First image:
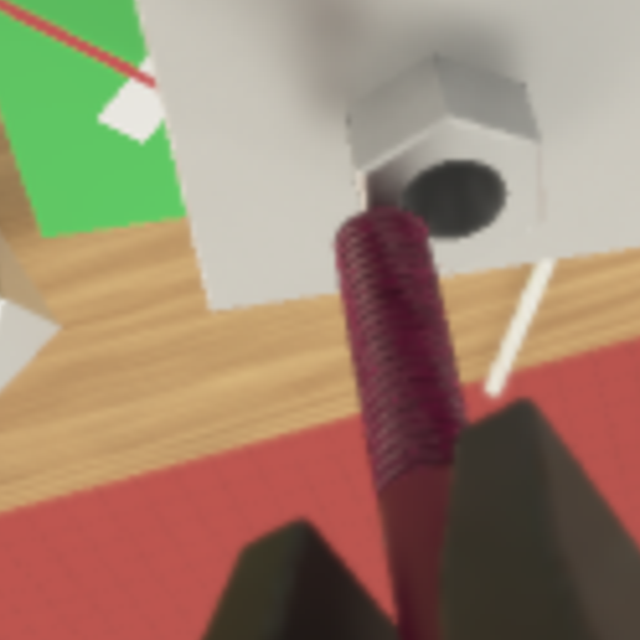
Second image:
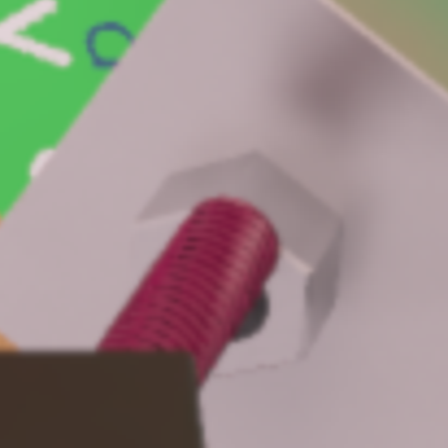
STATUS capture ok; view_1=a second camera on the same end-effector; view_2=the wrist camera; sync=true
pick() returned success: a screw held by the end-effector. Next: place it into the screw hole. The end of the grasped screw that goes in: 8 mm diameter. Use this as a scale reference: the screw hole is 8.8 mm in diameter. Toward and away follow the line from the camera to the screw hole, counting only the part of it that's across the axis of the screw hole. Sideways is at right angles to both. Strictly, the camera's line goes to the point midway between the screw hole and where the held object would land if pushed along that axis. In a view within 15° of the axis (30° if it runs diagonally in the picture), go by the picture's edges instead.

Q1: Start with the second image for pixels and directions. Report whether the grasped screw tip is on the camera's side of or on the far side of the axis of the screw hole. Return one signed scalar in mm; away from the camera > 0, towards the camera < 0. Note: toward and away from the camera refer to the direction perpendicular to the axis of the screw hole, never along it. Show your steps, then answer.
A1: The second image: tip at (233, 238), screw hole at (216, 295)
The first image: tip at (380, 239), screw hole at (454, 200)
Let g be the gap along the axis, d the offset away from the second image's camera, and s the offset to the right in the second image
s ≈ -1.3 mm
In the second image it looks -4.3 mm out along the axis: 0.65 g + 0.76 d = -4.3
In the first image it looks -6.6 mm across the axis (right is positive): 1.0 d + 0.01 s = -6.6
Solving: g = 1.1 mm, d = -6.6 mm
So: -6.6

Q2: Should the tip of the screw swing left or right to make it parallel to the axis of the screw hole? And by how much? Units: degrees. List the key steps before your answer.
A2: Tip at (233, 238)
10 mm back along its center line: (185, 311)
If it were straight, that would be at (185, 311)
The difference has a component of 0.0 px left
At about 13.87 px/mm, that's 0.0 / 13.87 = 0.0 mm
Its back end leans asin(0.0 / 10) = 0° that way
So: 0°
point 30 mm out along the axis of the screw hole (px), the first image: (524, 492)
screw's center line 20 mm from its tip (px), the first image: (417, 427)
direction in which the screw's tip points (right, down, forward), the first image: [-0.18, -0.76, 0.62]
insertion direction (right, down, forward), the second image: [0.42, -0.55, 0.72]
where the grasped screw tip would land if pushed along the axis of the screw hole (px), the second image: (238, 230)
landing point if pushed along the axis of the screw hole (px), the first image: (378, 229)
